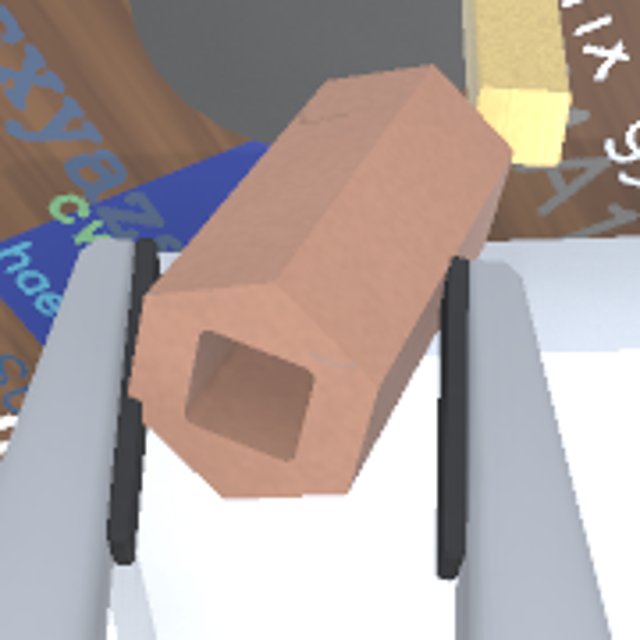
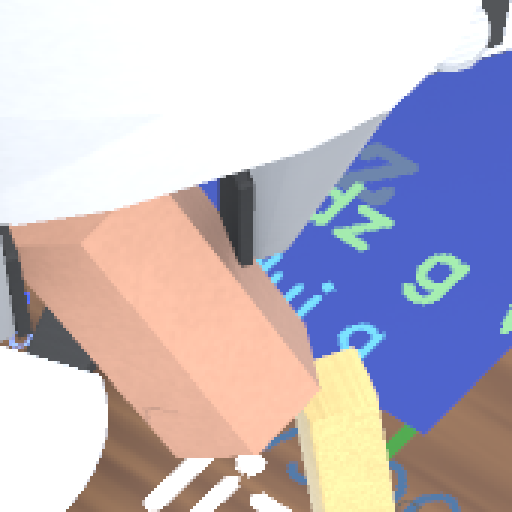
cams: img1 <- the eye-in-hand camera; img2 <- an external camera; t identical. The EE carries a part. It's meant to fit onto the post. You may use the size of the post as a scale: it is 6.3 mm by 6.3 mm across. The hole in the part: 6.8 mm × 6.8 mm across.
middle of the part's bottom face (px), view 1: [407, 162]
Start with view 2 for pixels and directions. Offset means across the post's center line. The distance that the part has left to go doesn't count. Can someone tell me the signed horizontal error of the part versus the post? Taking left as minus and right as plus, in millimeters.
-7.6 mm
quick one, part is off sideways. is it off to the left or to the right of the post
to the left
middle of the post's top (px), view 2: [332, 384]
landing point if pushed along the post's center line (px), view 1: [407, 129]
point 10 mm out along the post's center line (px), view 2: [320, 311]
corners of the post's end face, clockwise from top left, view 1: [480, 87], [571, 93], [558, 166], [470, 161]
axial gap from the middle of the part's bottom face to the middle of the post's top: 3.8 mm
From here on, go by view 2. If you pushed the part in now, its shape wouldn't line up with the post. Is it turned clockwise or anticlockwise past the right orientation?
It's turned clockwise past it.
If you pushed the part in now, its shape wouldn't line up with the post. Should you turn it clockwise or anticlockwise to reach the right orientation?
Turn it anticlockwise.
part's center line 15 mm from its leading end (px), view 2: [157, 286]
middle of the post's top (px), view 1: [520, 127]
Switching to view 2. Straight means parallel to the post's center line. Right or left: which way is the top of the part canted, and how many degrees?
Left, 20 degrees
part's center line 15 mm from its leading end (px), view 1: [335, 269]
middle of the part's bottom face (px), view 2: [243, 392]
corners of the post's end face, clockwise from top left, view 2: [286, 369], [355, 346], [380, 399], [309, 422]
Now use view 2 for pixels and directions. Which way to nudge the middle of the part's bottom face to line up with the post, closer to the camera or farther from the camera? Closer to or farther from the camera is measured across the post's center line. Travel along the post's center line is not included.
farther
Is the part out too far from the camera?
No
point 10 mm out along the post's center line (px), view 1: [528, 218]
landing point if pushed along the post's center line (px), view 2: [248, 419]
